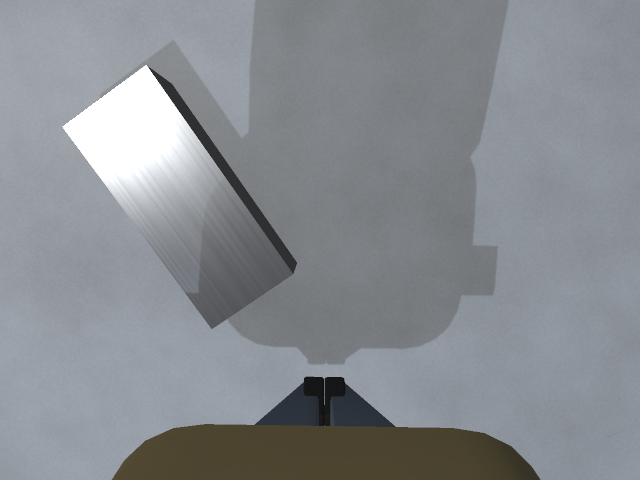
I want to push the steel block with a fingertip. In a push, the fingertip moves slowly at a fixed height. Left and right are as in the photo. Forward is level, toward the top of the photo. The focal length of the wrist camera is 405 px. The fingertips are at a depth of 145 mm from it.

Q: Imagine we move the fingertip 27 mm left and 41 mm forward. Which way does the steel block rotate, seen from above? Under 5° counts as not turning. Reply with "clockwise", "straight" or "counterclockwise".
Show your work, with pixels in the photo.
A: The push goes from (324, 386) to (247, 274).
In the photo, it goes mostly up.
The center of mass is at (191, 201).
The push's line passes through the center of mass.
Pushing up, through the center of mass, slides it with almost no turn.
Answer: straight
